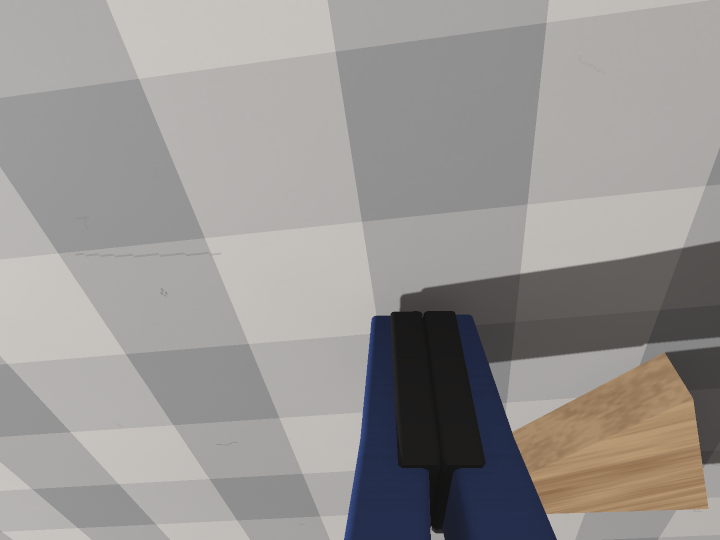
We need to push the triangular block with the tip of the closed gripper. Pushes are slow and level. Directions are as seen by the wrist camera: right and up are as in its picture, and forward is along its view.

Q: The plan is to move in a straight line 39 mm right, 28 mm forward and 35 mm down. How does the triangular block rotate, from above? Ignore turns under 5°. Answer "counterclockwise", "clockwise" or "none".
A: counterclockwise

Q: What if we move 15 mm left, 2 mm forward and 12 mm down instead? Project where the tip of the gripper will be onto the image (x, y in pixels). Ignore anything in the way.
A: [349, 403]
